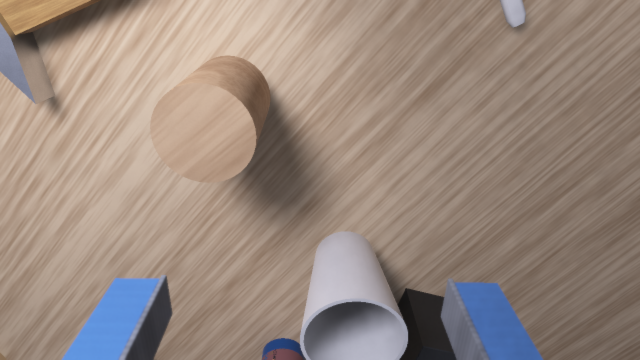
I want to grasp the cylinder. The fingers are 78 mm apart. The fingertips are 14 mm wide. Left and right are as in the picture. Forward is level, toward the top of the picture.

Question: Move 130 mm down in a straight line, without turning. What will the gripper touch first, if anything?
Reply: Nothing
